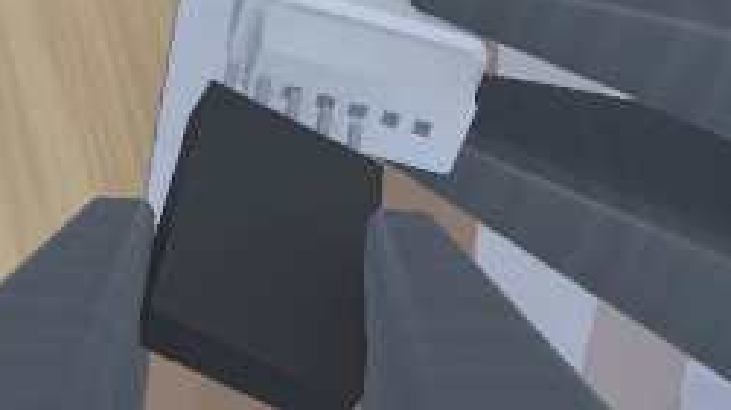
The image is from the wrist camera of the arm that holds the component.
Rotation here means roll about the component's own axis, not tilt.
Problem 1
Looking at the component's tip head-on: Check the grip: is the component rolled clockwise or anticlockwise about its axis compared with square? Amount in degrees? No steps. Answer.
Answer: 25 deg anticlockwise

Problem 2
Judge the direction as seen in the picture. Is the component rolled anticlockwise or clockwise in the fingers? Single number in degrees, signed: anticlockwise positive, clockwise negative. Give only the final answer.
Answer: -25

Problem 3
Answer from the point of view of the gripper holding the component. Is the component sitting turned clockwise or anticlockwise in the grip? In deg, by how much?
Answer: 25 deg clockwise

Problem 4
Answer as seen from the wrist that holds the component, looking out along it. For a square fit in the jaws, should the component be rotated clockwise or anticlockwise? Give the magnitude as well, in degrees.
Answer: 25 deg anticlockwise

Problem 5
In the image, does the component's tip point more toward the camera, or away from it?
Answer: Away
